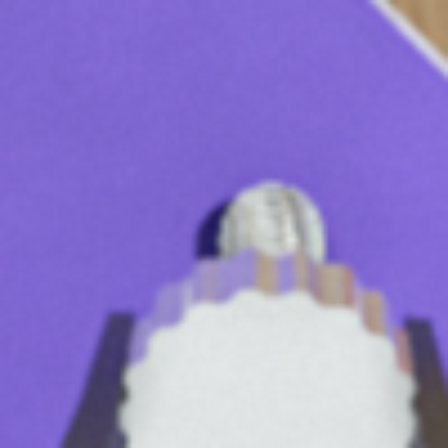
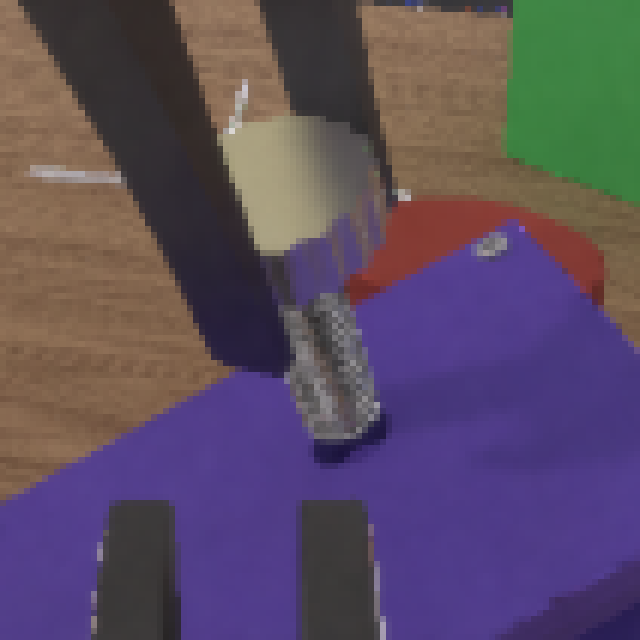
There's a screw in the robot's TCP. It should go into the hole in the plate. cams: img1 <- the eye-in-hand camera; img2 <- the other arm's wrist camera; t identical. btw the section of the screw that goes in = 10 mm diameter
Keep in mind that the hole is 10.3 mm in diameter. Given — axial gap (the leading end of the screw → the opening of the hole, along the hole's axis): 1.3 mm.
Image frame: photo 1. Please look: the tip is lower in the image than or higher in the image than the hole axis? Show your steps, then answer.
Tip at [272, 227], hole at [244, 246]
Gap along the axis ≈ 1.3 mm
Pushed straight in, it lands at [271, 224]
Its miss has a component of 22.1 px up in the image
Scale that way ≈ 9.6 px/mm
Offset = 22.1 / 9.6 = 2.3 mm
Answer: Higher
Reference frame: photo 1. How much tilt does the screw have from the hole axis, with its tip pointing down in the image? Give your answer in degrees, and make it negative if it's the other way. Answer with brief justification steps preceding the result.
Tip at [272, 227]
30 mm back along its center line: [269, 383]
If it were straight, that would be at [288, 304]
The difference has a component of 81.1 px down in the image
At about 11.63 px/mm, that's 81.1 / 11.63 = 7.0 mm
Its tail end leans asin(7.0 / 30) = 13° that way, so its tip points up in the image
Answer: -13
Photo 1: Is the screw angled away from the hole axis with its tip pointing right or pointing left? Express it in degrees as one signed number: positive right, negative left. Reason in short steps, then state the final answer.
Tip at [272, 227]
30 mm back along its center line: [269, 383]
If it were straight, that would be at [288, 304]
The difference has a component of 18.6 px left
At about 12.08 px/mm, that's 18.6 / 12.08 = 1.5 mm
Its tail end leans asin(1.5 / 30) = 3° that way, so its tip points right
Answer: +3
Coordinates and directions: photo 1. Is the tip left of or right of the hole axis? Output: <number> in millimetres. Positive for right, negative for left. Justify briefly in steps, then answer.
Tip at [272, 227], hole at [244, 246]
Gap along the axis ≈ 1.3 mm
Pushed straight in, it lands at [271, 224]
Its miss has a component of 27.3 px right
Scale that way ≈ 9.84 px/mm
Offset = 27.3 / 9.84 = 2.8 mm
Answer: +2.8
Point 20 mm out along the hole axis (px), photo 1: [250, 297]
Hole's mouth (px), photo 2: [350, 437]
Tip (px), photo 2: [341, 412]
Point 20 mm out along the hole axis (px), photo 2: [280, 308]
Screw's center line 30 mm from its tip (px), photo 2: [279, 226]
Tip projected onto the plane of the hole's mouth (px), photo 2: [345, 420]
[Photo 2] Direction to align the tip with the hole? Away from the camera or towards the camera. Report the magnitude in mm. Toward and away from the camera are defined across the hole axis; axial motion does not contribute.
Towards, 3.6 mm
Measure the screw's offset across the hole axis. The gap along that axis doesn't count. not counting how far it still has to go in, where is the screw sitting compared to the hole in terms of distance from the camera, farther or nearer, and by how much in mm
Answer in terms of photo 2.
farther, 3.6 mm
